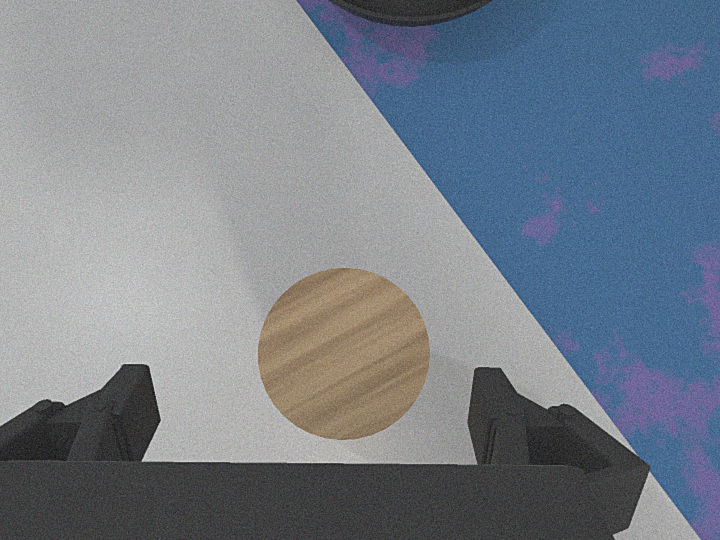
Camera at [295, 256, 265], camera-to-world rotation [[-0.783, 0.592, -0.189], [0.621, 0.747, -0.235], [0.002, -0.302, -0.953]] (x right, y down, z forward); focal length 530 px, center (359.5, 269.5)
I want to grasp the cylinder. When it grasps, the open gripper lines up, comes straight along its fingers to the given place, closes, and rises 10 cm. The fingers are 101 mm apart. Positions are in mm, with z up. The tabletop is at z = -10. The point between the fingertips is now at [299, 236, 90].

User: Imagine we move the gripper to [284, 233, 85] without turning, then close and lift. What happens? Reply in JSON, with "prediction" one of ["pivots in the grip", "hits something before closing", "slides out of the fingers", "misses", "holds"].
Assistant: {"prediction": "holds"}

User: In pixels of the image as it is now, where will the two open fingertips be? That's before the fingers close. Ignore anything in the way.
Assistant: [193, 358] and [493, 361]

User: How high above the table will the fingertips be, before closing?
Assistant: 95 mm
